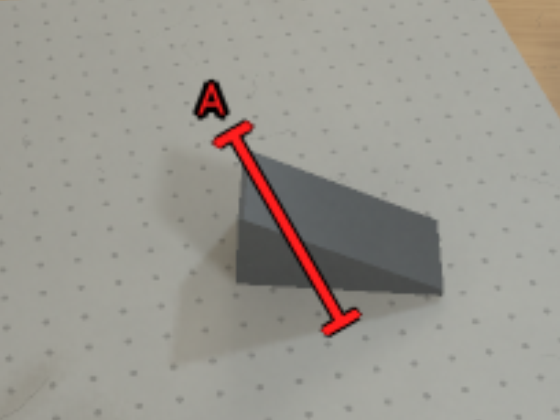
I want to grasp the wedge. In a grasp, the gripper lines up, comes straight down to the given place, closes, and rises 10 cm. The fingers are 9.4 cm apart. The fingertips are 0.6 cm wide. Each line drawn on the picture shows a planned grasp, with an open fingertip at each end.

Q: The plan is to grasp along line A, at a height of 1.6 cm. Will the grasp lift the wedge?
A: Yes
